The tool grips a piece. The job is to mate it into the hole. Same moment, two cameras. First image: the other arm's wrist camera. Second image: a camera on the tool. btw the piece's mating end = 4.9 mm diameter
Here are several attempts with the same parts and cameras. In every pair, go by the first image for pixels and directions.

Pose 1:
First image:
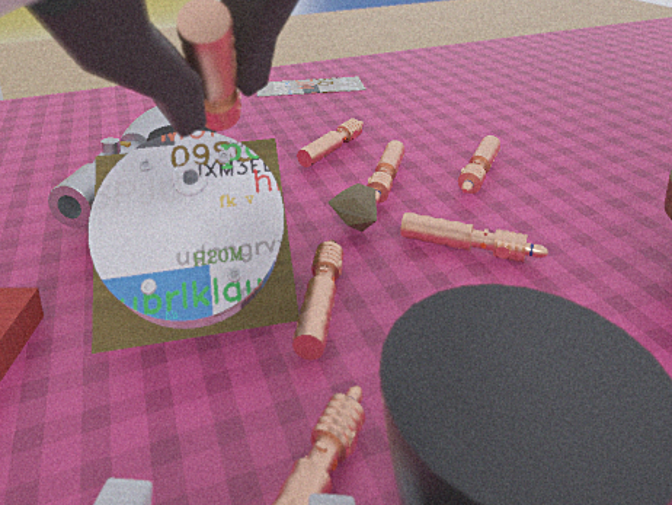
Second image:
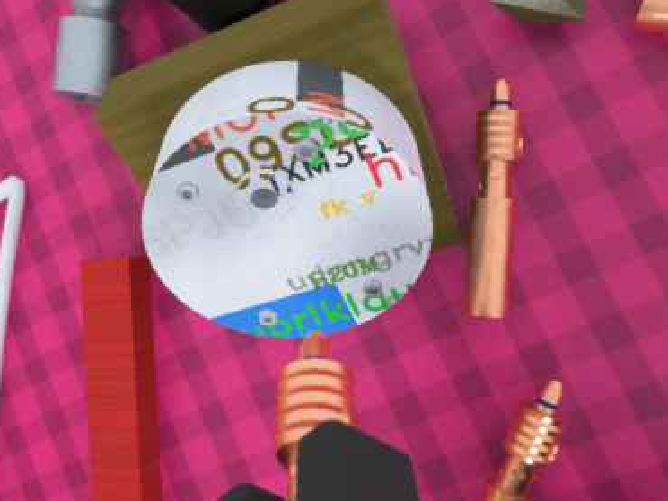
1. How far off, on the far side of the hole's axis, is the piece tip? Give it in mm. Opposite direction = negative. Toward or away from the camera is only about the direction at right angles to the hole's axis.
0
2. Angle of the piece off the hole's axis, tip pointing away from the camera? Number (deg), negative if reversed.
4.4
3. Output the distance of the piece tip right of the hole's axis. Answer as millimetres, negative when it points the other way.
12
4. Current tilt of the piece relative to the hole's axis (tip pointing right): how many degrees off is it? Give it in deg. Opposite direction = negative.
2.7
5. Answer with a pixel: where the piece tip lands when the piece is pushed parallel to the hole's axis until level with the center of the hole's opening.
[224, 171]

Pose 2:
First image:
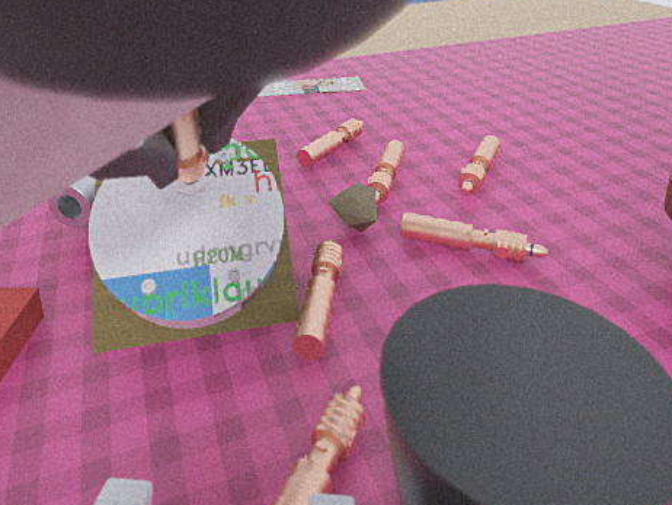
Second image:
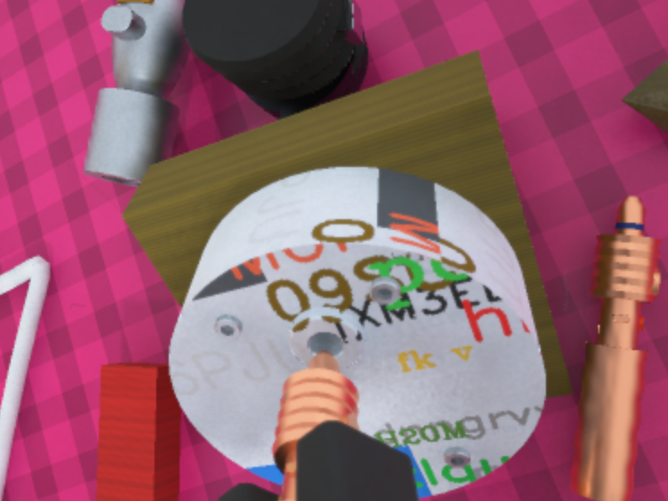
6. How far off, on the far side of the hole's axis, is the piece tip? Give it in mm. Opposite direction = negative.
0
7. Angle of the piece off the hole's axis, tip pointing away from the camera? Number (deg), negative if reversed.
0.0
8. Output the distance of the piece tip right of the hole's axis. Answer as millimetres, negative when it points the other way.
0
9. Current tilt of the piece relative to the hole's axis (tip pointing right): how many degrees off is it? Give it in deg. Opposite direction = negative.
0.0
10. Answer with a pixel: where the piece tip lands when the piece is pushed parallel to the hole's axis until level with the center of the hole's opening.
[190, 177]

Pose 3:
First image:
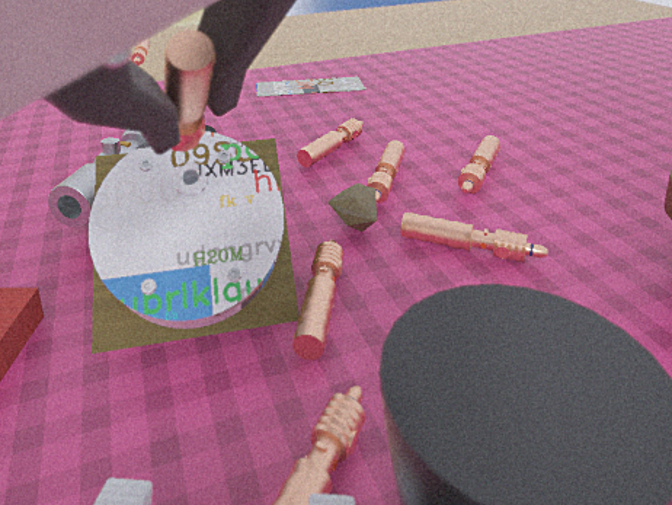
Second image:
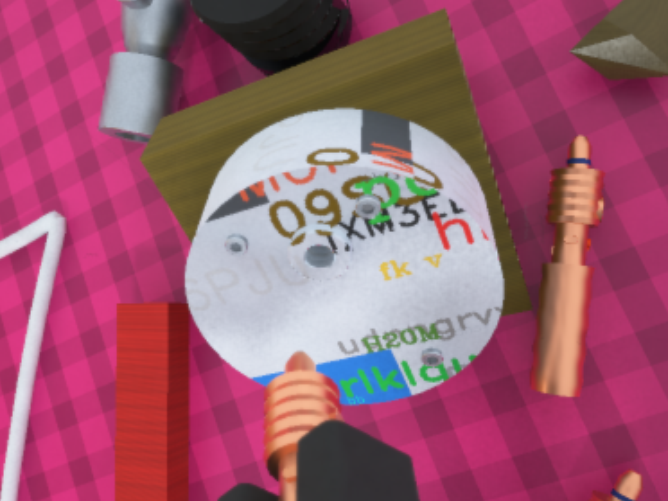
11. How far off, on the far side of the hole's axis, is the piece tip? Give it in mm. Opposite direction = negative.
2
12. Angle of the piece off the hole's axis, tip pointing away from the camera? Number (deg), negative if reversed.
3.5
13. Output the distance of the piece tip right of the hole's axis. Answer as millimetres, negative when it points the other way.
-1
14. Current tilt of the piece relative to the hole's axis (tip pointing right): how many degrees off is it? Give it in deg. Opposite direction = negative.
-6.1
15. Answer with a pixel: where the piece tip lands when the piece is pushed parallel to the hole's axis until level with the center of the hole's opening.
[187, 173]

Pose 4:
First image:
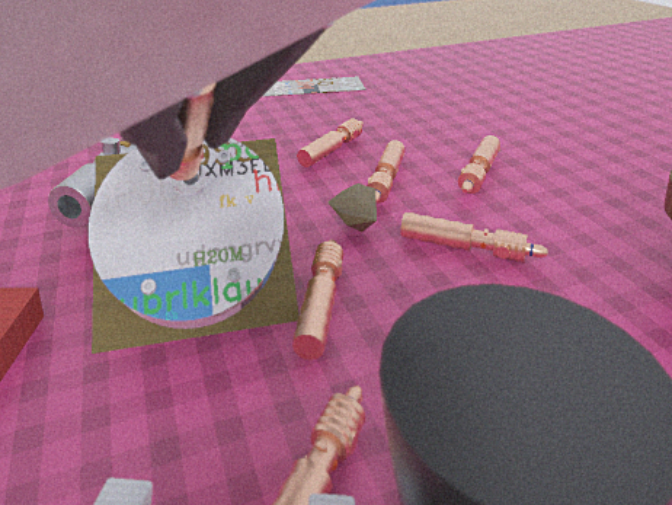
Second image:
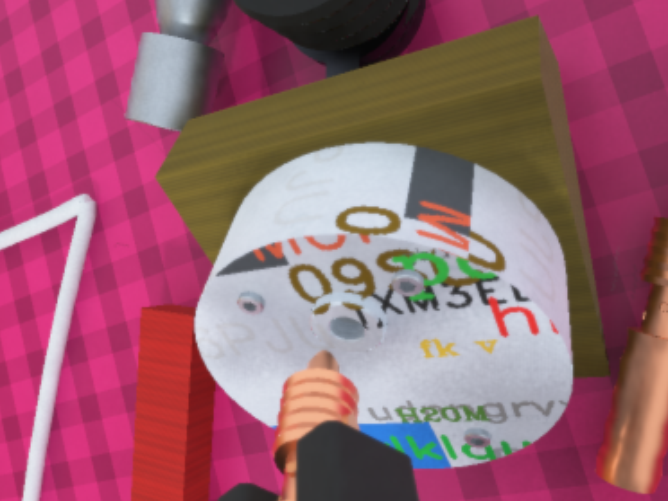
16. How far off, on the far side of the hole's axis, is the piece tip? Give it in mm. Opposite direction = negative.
0
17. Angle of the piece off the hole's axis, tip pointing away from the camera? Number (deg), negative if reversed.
-3.5
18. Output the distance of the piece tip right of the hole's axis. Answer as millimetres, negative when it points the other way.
-3
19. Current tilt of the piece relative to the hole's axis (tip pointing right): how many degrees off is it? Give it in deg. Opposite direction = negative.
-9.5
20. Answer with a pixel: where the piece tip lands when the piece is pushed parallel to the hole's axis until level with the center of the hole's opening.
[181, 179]
